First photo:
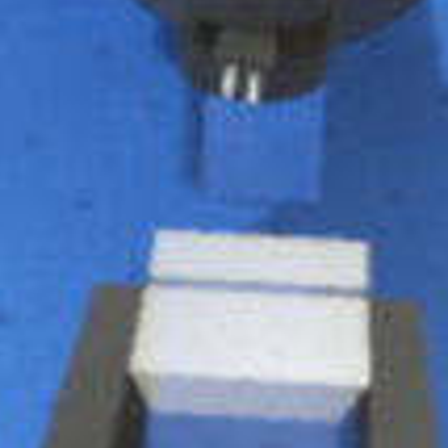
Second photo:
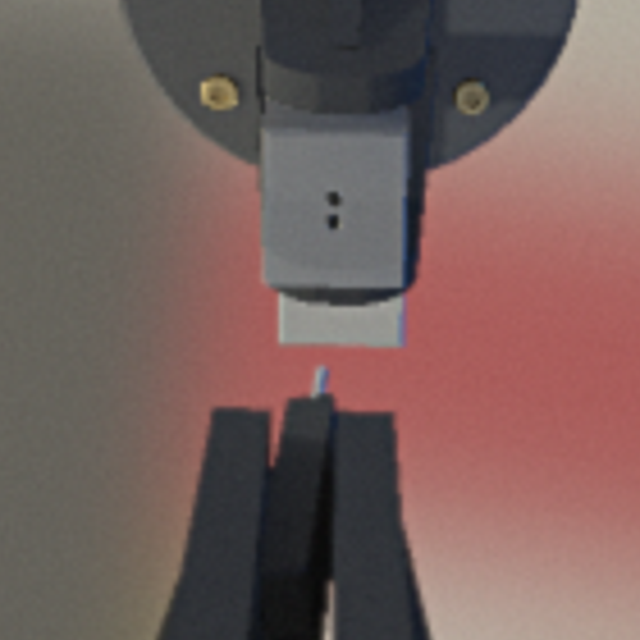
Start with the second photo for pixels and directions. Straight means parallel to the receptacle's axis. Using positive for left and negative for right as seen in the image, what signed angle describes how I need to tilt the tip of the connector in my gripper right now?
4°
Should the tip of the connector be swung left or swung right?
It should be swung left.
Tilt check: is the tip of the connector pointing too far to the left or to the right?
right
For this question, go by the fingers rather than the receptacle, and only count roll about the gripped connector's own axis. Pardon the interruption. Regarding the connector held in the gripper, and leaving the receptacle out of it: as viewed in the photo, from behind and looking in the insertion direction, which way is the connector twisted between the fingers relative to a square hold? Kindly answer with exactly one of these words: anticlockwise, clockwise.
anticlockwise
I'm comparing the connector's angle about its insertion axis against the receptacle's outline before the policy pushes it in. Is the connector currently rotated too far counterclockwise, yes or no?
Yes.
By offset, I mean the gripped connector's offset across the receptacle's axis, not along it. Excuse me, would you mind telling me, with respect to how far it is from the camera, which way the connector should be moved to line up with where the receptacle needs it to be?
Farther from the camera
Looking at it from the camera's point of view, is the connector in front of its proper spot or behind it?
front
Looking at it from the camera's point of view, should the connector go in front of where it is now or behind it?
behind
